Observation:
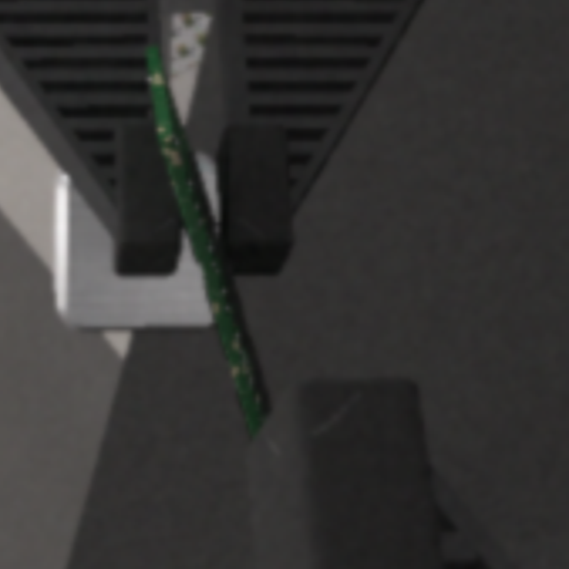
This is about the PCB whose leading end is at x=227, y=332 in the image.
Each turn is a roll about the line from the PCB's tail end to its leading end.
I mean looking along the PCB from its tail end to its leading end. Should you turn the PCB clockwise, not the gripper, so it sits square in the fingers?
No
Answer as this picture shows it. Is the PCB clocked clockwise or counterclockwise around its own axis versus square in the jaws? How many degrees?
Counterclockwise, 18.7 degrees
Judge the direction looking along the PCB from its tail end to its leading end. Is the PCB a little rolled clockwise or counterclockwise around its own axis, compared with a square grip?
Clockwise
